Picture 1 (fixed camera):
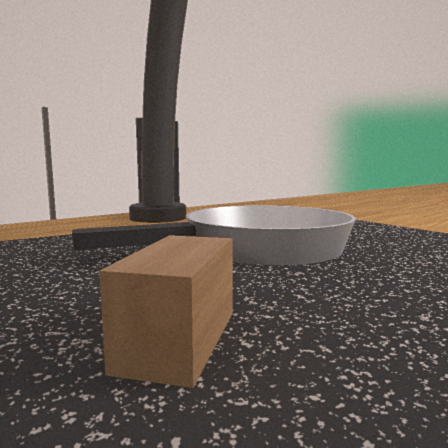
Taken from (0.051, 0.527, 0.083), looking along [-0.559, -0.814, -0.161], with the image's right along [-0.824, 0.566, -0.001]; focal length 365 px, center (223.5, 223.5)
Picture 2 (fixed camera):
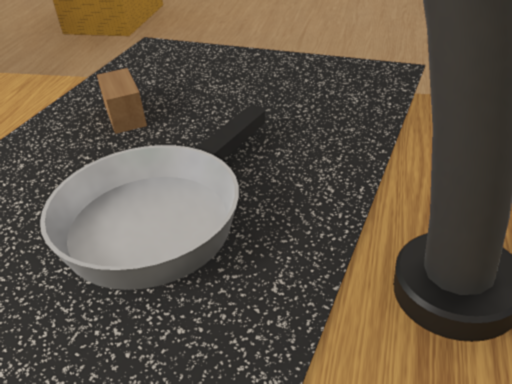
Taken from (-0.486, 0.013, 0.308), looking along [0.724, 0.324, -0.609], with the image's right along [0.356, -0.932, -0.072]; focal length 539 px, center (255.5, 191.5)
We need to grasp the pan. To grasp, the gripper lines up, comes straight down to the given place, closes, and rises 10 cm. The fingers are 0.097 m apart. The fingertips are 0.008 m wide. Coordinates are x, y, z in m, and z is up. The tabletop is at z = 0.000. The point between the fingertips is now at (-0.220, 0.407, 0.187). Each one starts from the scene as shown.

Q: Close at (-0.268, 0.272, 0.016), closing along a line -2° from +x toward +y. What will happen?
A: It swings in the fingers, since they grip too far from its center of mass.

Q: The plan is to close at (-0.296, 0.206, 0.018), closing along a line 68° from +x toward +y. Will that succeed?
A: No
